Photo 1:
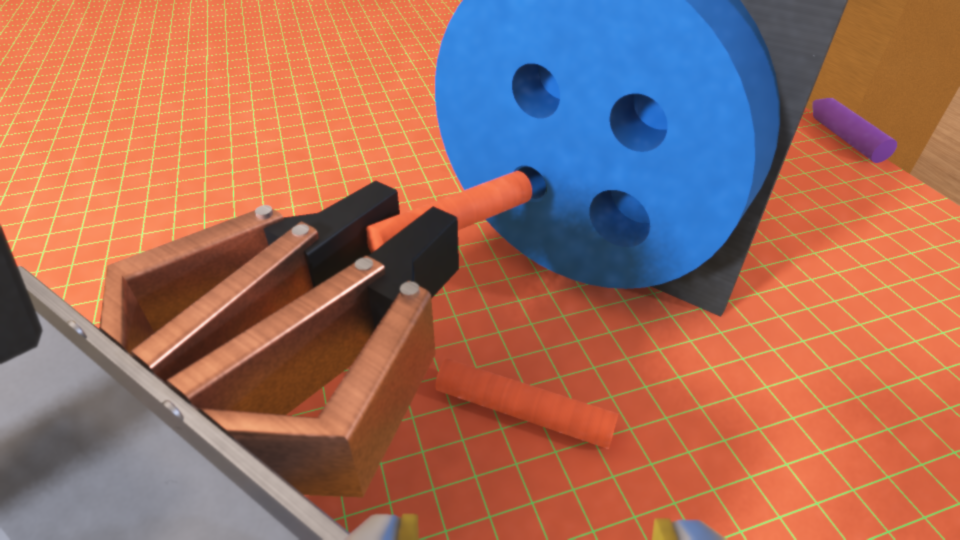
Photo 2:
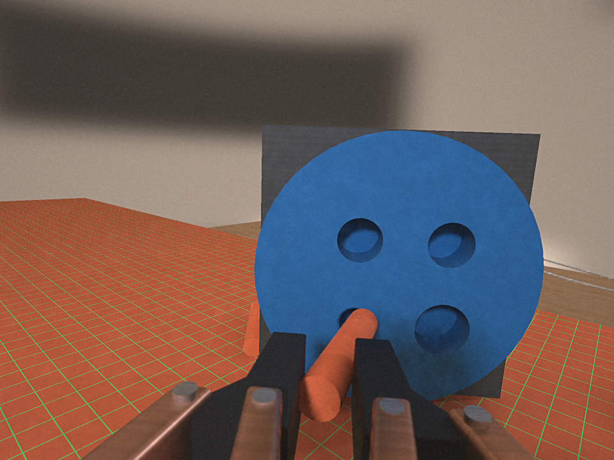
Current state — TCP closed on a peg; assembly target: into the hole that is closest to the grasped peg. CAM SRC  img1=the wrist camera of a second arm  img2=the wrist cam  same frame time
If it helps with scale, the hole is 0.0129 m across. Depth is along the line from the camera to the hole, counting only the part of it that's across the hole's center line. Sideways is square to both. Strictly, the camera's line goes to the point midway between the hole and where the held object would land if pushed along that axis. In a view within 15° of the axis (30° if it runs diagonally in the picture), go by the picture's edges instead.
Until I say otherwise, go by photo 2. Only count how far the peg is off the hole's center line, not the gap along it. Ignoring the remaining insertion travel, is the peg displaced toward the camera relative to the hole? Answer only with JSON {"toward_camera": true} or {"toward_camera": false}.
{"toward_camera": true}

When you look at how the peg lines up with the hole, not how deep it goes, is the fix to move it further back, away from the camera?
Yes

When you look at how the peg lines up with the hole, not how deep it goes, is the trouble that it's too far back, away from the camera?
No

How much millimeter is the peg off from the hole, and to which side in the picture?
3.4 mm to the right

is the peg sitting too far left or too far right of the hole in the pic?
too far right

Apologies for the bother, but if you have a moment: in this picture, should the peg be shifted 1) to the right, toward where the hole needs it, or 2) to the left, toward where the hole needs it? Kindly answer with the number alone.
2

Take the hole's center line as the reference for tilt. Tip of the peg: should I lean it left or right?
Left.

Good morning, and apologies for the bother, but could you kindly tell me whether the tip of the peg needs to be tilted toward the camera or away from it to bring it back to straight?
Toward
